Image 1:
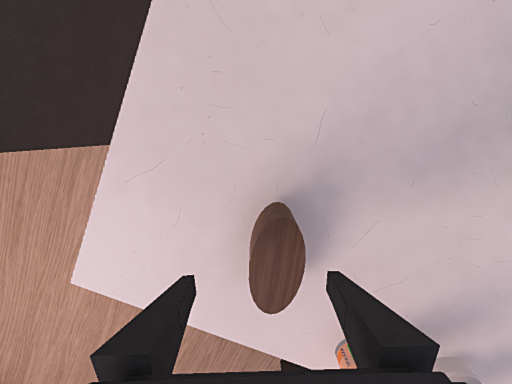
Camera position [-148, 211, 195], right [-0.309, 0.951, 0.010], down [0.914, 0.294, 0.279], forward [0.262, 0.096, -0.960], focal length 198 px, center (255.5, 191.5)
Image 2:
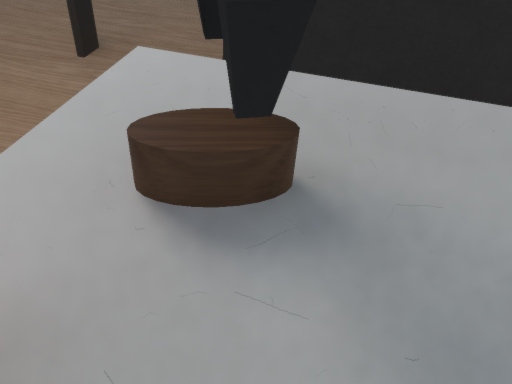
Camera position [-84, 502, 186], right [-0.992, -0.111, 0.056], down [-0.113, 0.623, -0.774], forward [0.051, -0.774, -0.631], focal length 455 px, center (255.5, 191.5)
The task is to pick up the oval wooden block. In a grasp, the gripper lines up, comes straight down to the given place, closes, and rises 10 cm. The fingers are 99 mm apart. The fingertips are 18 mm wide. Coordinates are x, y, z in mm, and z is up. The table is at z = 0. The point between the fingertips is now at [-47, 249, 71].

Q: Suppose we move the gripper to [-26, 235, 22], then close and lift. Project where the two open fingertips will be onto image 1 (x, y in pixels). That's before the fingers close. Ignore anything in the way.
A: [190, 261] and [287, 259]

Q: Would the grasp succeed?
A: No
